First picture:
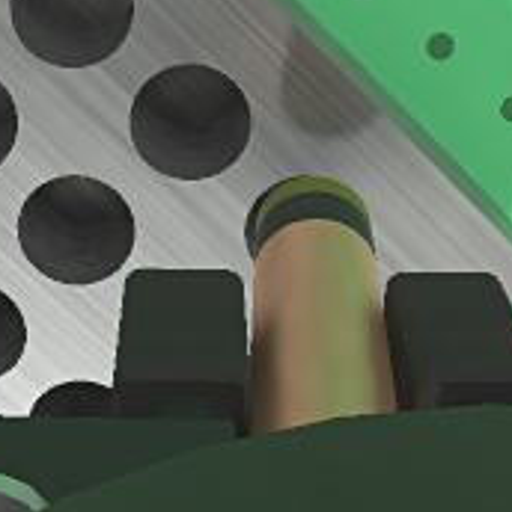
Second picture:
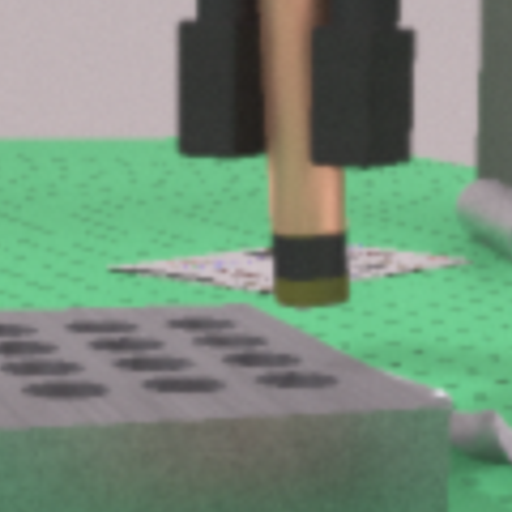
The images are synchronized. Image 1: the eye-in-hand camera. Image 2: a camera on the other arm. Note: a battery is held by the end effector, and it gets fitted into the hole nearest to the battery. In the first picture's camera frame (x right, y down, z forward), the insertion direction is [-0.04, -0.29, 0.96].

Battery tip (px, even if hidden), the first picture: [313, 228]
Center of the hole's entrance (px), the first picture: [304, 232]
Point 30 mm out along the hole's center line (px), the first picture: [330, 367]
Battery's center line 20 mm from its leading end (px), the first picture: [318, 329]
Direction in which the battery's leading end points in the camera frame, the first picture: [0.02, -0.33, 0.94]
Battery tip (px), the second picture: [312, 302]
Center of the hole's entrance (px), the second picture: [296, 380]
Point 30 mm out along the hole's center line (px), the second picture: [301, 161]
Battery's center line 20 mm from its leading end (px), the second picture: [305, 158]
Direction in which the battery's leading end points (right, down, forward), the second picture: [0.03, 0.98, 0.21]
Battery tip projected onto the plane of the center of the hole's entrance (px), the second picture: [310, 375]
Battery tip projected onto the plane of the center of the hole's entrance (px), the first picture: [305, 191]
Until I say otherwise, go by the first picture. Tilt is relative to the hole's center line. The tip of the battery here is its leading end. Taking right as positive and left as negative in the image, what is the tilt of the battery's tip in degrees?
4°
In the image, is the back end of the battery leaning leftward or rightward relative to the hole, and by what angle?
Leftward, 4°
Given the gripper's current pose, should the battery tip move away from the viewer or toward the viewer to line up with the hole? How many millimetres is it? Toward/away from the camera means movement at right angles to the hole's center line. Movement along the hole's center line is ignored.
4.2 mm away
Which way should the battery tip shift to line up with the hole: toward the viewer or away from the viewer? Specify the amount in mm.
4.2 mm away
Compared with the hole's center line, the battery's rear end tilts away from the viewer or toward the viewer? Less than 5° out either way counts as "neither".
neither
